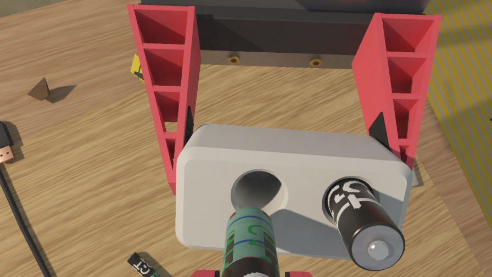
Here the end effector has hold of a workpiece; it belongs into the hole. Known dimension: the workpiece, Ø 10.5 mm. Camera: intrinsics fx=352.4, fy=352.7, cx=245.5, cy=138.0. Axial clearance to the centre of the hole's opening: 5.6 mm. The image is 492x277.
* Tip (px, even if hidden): (249, 227)
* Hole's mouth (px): (259, 196)
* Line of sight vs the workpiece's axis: 29°
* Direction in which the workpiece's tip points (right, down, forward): [0.00, -0.25, 0.97]
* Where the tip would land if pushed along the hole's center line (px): (250, 215)
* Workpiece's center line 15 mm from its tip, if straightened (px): (248, 268)

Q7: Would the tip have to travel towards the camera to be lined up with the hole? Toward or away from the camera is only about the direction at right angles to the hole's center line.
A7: Yes

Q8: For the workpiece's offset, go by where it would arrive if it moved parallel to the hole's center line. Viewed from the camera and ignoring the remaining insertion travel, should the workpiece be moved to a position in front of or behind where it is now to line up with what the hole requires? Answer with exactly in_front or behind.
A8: in_front
